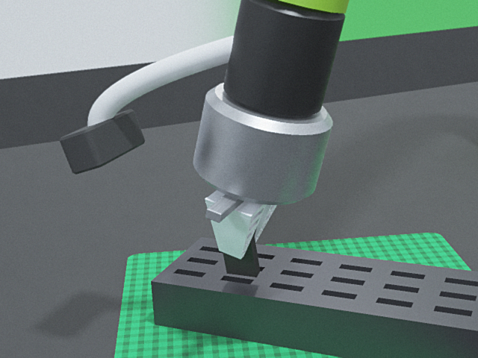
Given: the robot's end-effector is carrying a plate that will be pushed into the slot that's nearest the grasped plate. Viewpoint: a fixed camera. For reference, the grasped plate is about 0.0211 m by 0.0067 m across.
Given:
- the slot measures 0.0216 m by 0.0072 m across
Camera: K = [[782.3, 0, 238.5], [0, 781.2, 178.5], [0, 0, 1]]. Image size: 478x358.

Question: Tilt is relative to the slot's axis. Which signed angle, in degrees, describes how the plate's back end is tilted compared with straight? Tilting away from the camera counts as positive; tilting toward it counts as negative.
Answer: -13°
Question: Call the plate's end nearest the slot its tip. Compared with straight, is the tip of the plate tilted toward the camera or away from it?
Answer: The tip is tilted 13° away from the camera.
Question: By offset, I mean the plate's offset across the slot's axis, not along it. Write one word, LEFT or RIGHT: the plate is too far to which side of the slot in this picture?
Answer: RIGHT
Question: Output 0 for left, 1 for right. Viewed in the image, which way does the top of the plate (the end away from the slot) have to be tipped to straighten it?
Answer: 1
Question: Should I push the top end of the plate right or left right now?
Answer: Right
